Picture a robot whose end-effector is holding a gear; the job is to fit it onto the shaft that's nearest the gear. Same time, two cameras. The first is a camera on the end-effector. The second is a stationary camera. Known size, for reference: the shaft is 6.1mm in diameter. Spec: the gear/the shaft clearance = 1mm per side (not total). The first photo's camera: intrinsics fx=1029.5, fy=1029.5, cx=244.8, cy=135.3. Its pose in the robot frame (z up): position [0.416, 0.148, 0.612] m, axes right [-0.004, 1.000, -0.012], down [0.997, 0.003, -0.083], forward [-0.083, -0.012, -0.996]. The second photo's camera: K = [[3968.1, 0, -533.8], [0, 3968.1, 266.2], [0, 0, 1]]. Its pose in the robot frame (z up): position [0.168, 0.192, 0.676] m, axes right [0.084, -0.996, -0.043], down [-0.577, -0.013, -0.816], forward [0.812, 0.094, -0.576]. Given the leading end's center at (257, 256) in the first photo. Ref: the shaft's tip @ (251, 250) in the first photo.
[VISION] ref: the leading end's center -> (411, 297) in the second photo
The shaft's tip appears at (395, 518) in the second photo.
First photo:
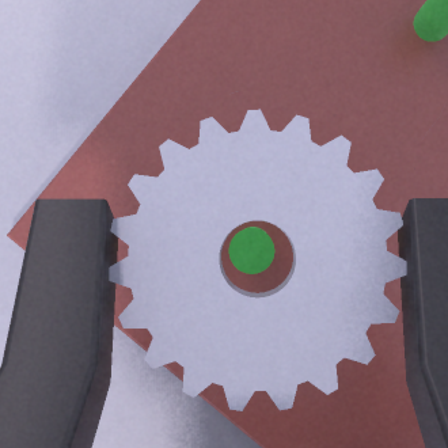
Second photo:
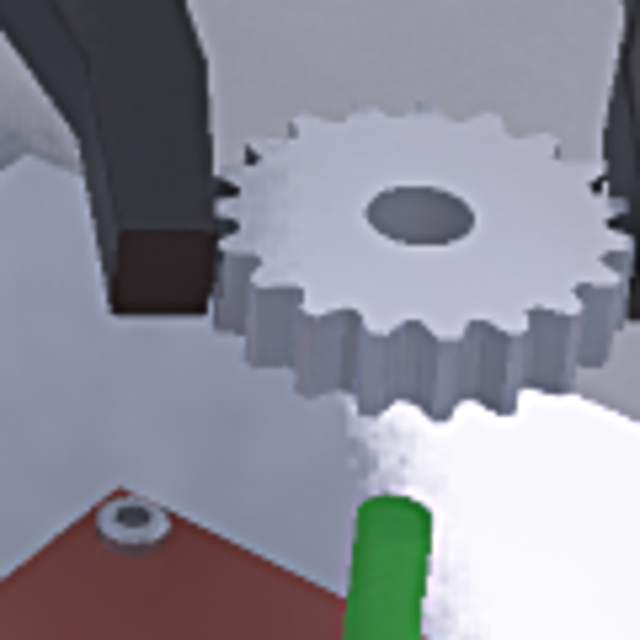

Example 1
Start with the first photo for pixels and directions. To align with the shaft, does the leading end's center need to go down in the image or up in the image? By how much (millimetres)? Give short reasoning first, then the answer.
Leading end at (257, 256), shaft at (251, 250)
Gap along the axis ≈ 21.7 mm
Pushed straight on, it lands at (257, 251)
Its miss has a component of 0.2 px down in the image
Scale that way ≈ 7.55 px/mm
Offset = 0.2 / 7.55 = 0.0 mm
=> 0.0 mm
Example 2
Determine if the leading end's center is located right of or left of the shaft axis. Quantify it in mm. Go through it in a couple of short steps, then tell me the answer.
Leading end at (257, 256), shaft at (251, 250)
Gap along the axis ≈ 21.7 mm
Pushed straight on, it lands at (257, 251)
Its miss has a component of 5.6 px right
Scale that way ≈ 7.5 px/mm
Offset = 5.6 / 7.5 = 0.7 mm
=> right, 0.7 mm
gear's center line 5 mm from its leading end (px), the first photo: (257, 258)
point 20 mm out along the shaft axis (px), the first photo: (250, 255)
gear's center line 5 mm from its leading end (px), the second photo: (417, 243)
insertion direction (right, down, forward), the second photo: [0.04, 0.82, 0.58]
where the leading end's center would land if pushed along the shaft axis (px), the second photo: (385, 517)
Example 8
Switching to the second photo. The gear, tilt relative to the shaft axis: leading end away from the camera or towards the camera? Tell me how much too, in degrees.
0°
